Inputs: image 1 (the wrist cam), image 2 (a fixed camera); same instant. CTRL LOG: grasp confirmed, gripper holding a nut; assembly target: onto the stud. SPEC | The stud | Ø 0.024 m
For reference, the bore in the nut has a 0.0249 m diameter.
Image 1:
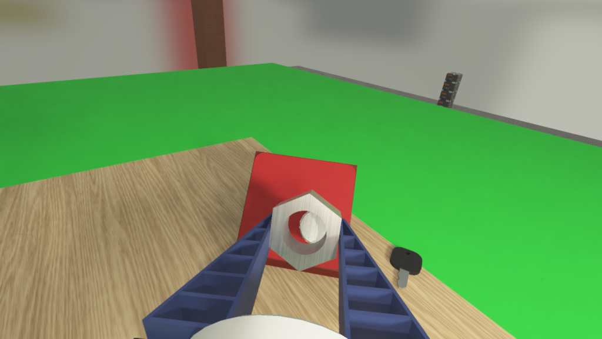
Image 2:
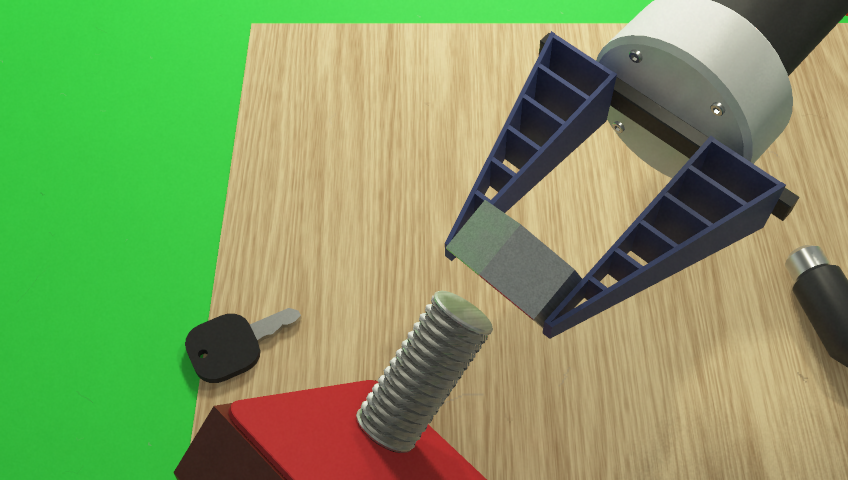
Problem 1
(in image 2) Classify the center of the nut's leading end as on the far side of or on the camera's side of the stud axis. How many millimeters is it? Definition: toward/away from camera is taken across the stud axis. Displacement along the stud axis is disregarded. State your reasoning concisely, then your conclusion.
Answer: Leading end at [497, 290], stud at [464, 310]
Gap along the axis ≈ 12.4 mm
Pushed straight on, it lands at [476, 320]
Its miss has a component of 1.9 px towards the camera
Scale that way ≈ 0.89 px/mm
Offset = 1.9 / 0.89 = 2.1 mm
Final answer: camera's side, 2.1 mm

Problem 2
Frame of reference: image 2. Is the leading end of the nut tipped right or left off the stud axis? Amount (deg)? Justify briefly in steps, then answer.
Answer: Leading end at [497, 290]
20 mm back along its center line: [535, 243]
If it were straight, that would be at [530, 241]
The difference has a component of 6.0 px right
At about 3.08 px/mm, that's 6.0 / 3.08 = 1.9 mm
Its back end leans asin(1.9 / 20) = 5° that way, so its leading end points left
Final answer: left, 5°

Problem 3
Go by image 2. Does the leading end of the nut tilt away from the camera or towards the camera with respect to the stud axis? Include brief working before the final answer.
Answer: If it were straight, the nut would be seen about 75° from end-on
It's seen about 90° from end-on
Its back end leans 90 - 75 = 15° away from the camera, so its leading end points towards the camera
Final answer: towards
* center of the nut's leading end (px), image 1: [307, 224]
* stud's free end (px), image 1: [316, 226]
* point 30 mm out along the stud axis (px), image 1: [315, 224]
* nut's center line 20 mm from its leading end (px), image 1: [304, 232]
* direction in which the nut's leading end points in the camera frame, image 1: [0.11, -0.04, 0.99]
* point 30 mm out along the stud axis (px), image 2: [513, 237]
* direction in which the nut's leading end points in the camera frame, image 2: [-0.64, 0.77, 0.00]
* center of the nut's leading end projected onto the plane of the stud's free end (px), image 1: [308, 225]
